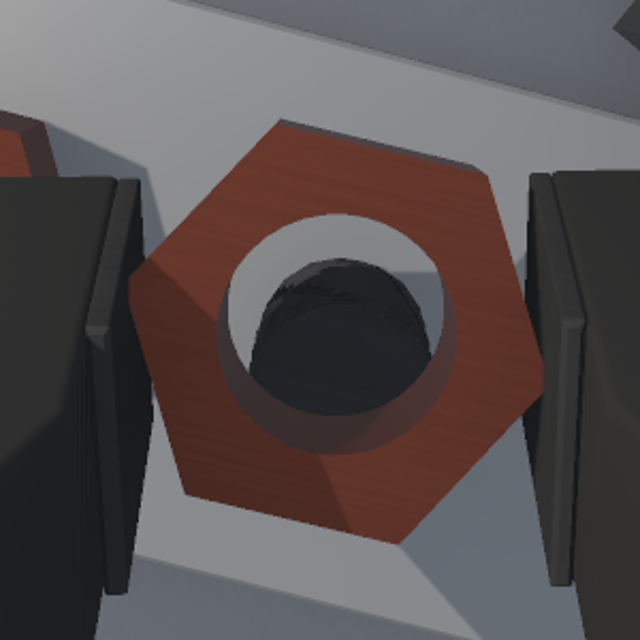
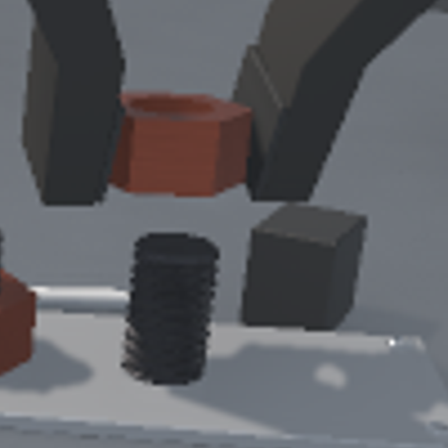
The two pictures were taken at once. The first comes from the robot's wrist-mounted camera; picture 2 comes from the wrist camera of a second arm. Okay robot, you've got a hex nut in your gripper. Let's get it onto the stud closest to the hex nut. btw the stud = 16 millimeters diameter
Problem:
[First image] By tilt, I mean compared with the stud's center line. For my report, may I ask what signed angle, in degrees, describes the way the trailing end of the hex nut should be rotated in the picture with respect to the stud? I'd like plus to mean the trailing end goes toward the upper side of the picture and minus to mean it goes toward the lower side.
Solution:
-3.0°

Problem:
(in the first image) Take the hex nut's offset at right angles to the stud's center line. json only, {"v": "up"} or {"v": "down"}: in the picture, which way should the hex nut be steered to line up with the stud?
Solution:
{"v": "down"}

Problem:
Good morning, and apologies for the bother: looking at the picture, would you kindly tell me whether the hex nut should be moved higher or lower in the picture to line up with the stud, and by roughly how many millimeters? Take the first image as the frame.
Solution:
Lower, by 9.4 mm
